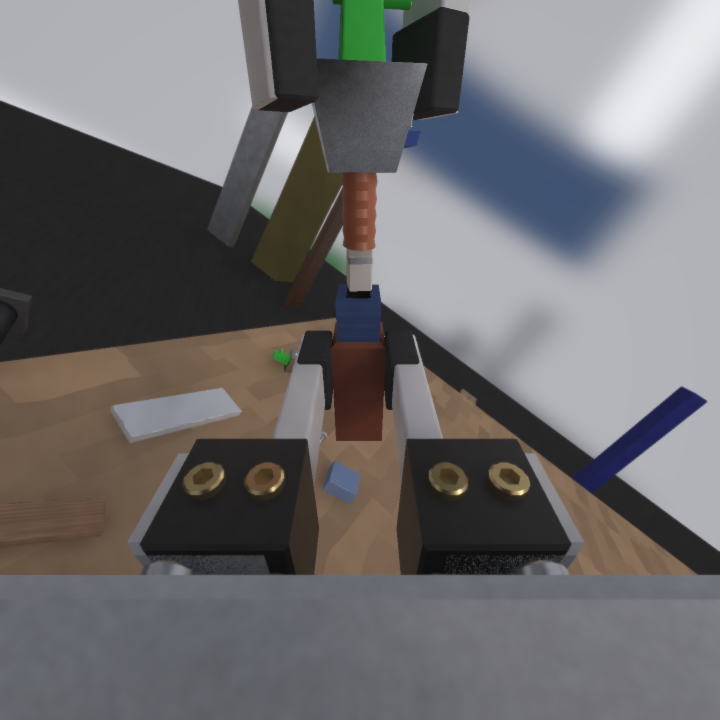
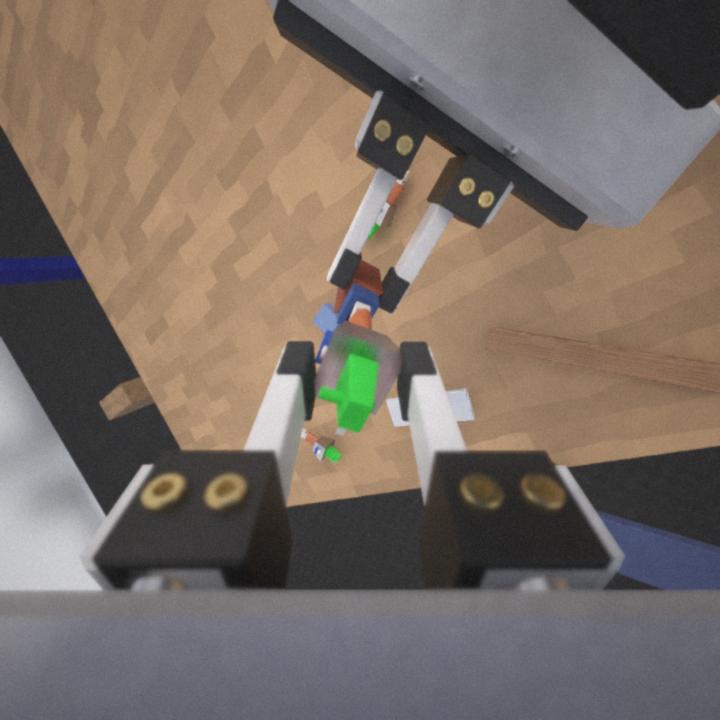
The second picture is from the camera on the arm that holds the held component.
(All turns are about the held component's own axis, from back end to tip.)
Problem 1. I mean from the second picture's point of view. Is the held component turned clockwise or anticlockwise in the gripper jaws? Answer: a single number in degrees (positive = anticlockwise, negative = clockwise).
-21
